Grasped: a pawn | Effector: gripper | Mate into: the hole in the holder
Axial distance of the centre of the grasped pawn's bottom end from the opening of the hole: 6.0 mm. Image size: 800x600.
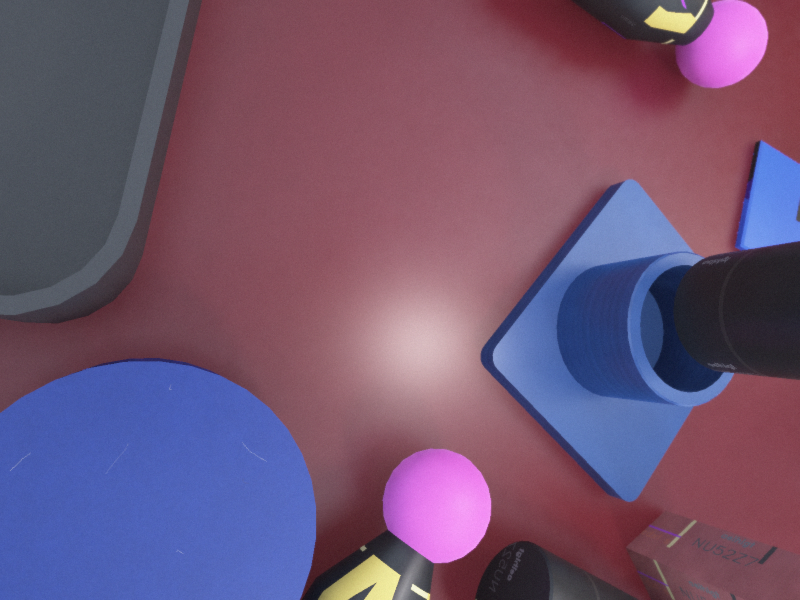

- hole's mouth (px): (689, 328)
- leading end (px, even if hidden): (724, 312)
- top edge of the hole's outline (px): (685, 265)
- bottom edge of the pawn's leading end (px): (727, 369)
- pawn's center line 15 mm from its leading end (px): (782, 311)
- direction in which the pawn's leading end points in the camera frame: [-0.20, 0.04, 0.98]
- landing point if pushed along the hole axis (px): (700, 314)
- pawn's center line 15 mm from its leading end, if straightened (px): (794, 309)
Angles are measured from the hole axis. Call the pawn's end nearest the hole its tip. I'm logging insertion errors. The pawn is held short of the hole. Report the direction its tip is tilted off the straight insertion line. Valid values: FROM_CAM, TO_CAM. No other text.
FROM_CAM
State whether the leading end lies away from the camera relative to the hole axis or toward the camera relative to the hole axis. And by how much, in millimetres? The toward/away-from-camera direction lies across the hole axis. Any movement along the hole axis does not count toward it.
away, 3.5 mm
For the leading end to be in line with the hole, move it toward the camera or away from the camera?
toward
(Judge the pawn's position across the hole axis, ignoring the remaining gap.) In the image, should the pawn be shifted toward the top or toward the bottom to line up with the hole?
Toward the bottom
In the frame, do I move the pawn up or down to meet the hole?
down
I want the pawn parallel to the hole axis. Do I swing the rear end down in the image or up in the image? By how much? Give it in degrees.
up, 1°
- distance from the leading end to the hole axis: 4.7 mm
